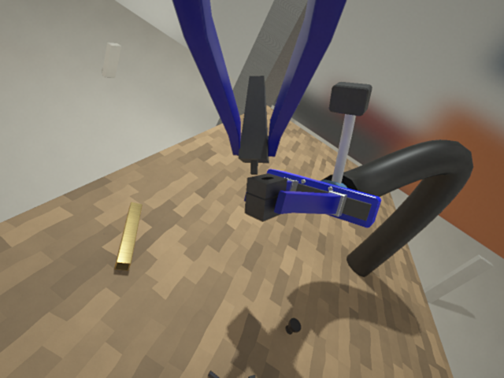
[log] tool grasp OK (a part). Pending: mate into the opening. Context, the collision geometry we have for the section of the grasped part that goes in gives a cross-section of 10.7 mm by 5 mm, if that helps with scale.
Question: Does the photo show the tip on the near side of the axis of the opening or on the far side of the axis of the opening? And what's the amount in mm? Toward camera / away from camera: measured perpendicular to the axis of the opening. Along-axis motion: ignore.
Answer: Hard to tell from this view: somewhere between 4.0 mm to the near side and 8.0 mm to the far side. I'd look again from closer, or from another side.
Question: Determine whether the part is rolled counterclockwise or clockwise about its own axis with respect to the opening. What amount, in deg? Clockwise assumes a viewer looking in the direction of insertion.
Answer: Unclear from this view: probably between 14 deg counterclockwise and 47 deg counterclockwise. I'd look again from closer, or from another side.
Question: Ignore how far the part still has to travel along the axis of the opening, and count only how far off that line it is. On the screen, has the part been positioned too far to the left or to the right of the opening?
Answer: It has been positioned too far to the left.
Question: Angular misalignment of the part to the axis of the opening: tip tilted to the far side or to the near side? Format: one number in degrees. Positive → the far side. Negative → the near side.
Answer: -19
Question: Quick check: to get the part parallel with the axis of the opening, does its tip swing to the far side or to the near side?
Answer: far side
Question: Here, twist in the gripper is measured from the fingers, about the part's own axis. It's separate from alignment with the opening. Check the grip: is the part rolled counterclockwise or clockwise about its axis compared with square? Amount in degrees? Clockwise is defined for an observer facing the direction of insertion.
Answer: Unclear from this view: somewhere between 32 deg clockwise and 2 deg counterclockwise. A closer look or another angle would help.
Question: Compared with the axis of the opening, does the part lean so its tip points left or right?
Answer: right
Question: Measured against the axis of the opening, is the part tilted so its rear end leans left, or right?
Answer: left
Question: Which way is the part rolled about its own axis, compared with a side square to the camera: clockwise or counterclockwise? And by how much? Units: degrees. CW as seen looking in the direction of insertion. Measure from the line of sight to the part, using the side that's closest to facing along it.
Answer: Hard to tell from this view: probably between 25 deg clockwise and 8 deg counterclockwise. A closer look or another angle would help.
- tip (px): (254, 174)
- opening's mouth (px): (267, 178)
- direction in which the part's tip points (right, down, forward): [-0.04, 1.00, -0.02]
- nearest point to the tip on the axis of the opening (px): (267, 175)
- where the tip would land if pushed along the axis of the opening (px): (253, 177)
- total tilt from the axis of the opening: 20 deg
